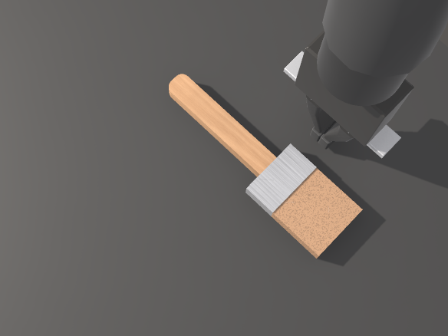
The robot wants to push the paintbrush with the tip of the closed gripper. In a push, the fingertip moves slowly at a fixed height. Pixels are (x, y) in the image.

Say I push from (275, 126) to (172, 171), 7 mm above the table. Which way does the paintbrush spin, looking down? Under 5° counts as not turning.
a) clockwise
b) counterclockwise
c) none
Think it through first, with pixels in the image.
In the image, it goes mostly left.
The center of mass is at (271, 171).
The push's line passes above the center of mass.
Pushing left, above the center of mass, turns it counterclockwise.
Answer: b
